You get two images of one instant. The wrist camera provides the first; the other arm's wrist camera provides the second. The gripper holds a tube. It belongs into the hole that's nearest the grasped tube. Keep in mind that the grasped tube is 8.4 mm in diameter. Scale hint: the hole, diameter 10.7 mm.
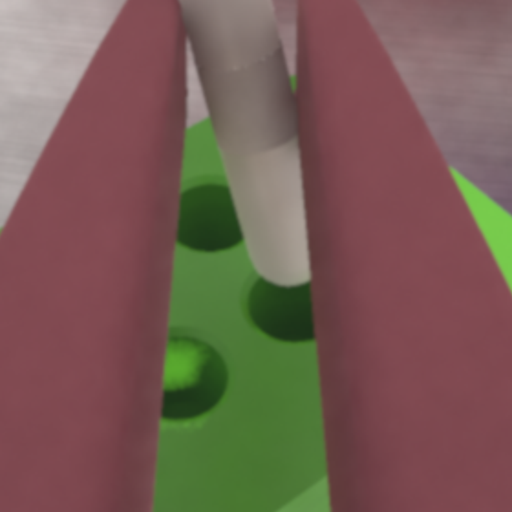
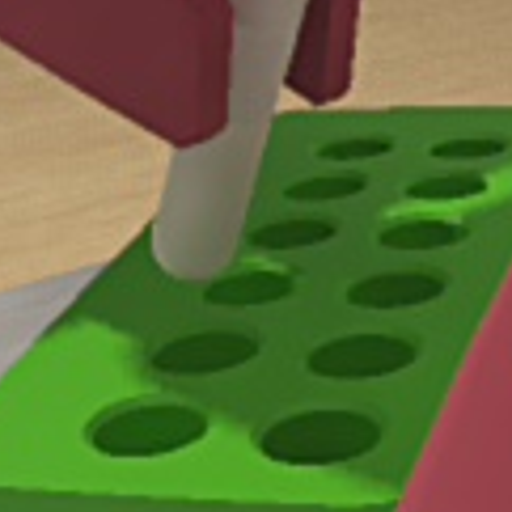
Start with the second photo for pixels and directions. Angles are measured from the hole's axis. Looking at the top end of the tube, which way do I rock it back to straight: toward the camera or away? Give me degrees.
Away from the camera, 9°
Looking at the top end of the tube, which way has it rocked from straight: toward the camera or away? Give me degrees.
Toward the camera, 9°
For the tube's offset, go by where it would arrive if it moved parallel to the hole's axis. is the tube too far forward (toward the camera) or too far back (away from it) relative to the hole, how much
too far back, 1.7 mm
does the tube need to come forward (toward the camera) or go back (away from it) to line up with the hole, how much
forward, 1.7 mm
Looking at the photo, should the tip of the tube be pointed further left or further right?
It should be pointed further right.
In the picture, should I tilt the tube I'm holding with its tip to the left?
No
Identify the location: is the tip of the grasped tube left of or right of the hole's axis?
Left
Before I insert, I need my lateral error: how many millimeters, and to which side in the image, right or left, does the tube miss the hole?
0.9 mm, left
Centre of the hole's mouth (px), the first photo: (294, 299)
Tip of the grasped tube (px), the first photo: (296, 276)
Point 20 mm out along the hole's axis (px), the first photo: (300, 186)
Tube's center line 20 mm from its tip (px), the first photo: (254, 116)
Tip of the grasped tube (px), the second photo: (184, 274)
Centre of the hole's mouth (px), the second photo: (204, 346)
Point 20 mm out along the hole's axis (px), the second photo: (178, 153)
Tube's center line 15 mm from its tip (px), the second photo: (220, 136)
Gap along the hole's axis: 7.2 mm
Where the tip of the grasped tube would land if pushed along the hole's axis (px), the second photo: (194, 341)
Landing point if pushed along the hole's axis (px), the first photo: (294, 312)
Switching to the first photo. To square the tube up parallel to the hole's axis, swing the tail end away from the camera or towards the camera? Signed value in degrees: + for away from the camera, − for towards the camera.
-16
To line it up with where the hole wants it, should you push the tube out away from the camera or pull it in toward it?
Push out
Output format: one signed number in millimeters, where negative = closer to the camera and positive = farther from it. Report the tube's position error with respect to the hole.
-1.9
